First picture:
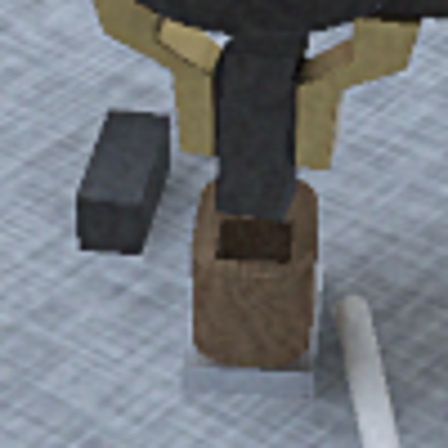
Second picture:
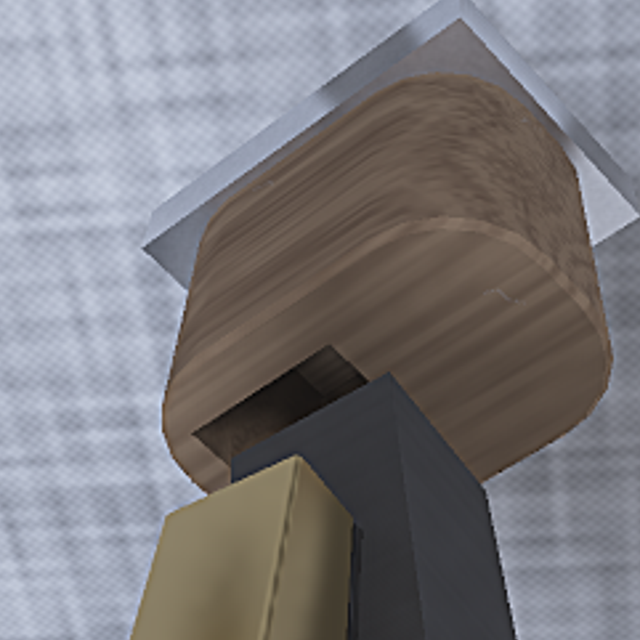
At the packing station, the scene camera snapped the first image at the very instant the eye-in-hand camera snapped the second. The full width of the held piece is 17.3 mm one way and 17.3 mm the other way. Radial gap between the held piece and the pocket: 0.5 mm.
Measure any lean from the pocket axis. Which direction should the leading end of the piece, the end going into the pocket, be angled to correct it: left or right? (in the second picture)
right
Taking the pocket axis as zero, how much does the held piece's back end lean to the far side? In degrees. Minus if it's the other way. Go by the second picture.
-2
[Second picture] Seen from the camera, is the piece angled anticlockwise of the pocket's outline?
No
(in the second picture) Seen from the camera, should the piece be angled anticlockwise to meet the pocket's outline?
Yes
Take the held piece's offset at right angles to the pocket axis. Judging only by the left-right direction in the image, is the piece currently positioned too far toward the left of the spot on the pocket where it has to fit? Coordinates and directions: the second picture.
No
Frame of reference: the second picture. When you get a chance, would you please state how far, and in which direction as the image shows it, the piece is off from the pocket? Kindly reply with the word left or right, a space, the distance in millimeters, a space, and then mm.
right 4.0 mm
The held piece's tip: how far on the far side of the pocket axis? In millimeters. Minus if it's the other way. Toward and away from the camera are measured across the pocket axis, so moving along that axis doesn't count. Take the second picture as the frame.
-4.2
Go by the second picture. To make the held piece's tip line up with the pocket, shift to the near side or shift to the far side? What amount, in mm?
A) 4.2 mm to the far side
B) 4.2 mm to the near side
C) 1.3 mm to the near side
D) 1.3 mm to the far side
A
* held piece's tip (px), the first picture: (255, 202)
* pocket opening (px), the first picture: (255, 240)
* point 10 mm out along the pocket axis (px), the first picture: (255, 206)
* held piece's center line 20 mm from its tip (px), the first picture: (260, 130)
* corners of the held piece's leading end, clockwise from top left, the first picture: (230, 181), (294, 191), (281, 223), (216, 212)
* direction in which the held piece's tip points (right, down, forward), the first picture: [-0.09, 0.82, 0.56]
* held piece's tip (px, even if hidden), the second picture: (360, 471)
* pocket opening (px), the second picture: (320, 446)
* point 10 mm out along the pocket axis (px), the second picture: (313, 522)
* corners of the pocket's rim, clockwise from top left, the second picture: (191, 433), (329, 343), (449, 458), (311, 540)
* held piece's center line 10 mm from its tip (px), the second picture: (367, 552)
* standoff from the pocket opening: 7.4 mm
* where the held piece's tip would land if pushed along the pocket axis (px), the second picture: (362, 416)
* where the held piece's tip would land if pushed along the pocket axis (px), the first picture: (255, 226)
